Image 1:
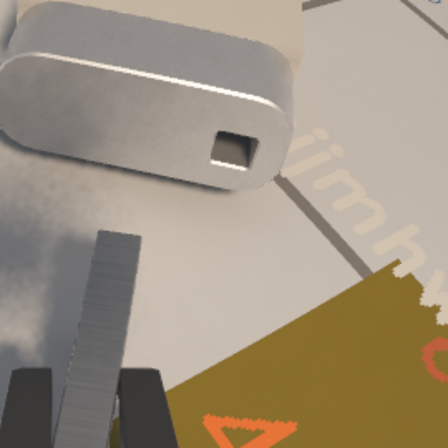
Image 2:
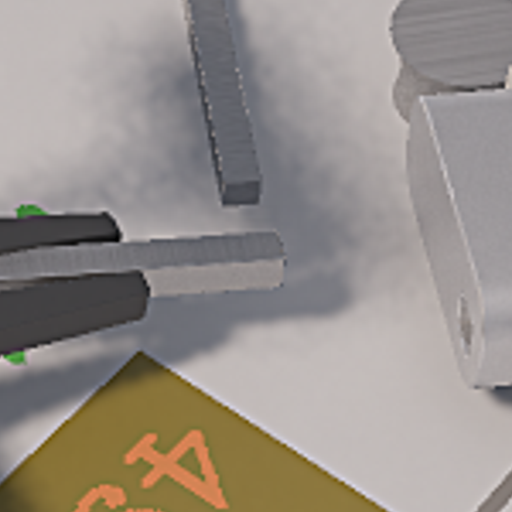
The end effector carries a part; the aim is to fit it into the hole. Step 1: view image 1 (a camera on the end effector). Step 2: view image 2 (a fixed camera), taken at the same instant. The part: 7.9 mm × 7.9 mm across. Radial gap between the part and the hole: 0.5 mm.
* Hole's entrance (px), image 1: (233, 150)
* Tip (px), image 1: (119, 246)
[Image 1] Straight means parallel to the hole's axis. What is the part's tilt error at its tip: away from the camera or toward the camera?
The tip is off by 3° away from the camera.
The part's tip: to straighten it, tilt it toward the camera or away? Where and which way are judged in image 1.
Toward, by 3°.
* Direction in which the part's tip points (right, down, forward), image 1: [0.18, -0.73, 0.66]
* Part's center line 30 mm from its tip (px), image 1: (92, 388)
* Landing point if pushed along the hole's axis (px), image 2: (443, 242)
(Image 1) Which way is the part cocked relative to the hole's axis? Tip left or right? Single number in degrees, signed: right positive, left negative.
-1
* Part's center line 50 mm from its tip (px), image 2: (17, 278)
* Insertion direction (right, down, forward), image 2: [0.97, -0.11, 0.19]
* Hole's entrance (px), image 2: (464, 325)
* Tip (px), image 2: (279, 258)
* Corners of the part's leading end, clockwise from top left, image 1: (98, 228), (142, 234), (139, 263), (96, 257)
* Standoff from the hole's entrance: 32 mm
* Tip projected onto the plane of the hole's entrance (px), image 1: (143, 126)
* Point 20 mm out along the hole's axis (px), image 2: (361, 336)
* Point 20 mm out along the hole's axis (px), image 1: (227, 223)
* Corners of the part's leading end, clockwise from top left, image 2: (277, 229), (285, 258), (281, 287), (273, 259)
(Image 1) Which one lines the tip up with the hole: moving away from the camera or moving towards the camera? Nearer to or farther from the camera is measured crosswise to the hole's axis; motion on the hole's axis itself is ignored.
Away
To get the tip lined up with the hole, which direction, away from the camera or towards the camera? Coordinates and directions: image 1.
Away
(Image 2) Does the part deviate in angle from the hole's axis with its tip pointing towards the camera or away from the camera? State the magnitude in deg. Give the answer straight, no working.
Away, 3°
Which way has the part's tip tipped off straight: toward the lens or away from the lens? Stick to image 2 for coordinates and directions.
Away from the lens, by 3°.
